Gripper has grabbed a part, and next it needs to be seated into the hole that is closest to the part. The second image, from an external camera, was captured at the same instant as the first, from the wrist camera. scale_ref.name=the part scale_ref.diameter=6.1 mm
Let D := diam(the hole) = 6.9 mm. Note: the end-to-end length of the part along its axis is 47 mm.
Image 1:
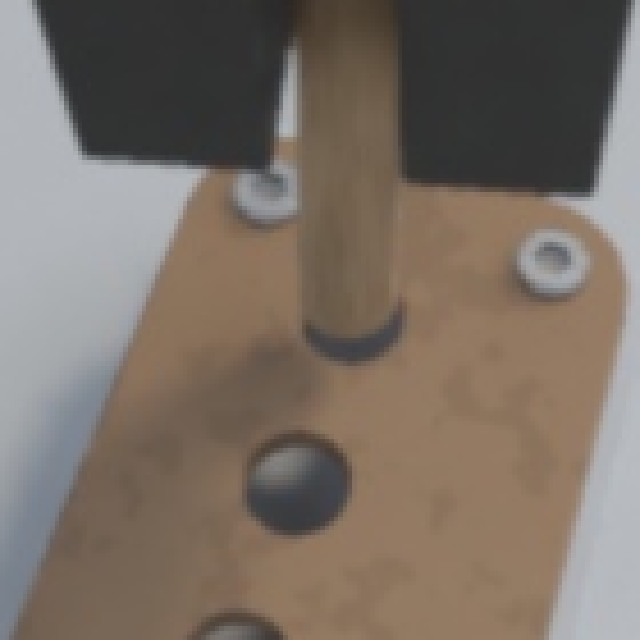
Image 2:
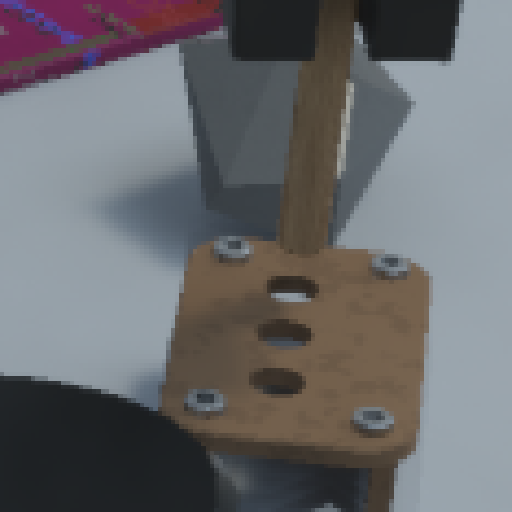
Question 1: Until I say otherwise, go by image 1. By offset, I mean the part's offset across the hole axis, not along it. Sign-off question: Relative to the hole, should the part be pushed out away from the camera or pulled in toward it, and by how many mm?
Out away from the camera, 2 mm
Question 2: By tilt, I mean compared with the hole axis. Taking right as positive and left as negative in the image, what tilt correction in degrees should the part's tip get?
2°
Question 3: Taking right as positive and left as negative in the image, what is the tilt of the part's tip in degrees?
-2°
